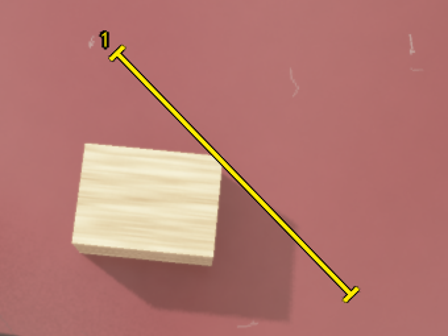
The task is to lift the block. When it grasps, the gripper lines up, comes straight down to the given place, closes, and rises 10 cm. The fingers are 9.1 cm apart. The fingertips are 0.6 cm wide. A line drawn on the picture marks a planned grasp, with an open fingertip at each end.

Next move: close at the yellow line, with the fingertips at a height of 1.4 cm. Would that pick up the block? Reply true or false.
false
